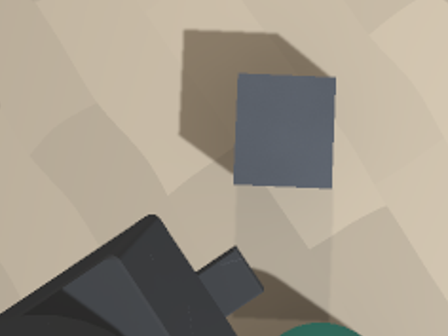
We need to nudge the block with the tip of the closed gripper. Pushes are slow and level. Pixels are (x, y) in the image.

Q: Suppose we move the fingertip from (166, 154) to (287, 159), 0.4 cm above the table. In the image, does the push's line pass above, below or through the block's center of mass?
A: Below it

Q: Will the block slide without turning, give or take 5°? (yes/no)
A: no
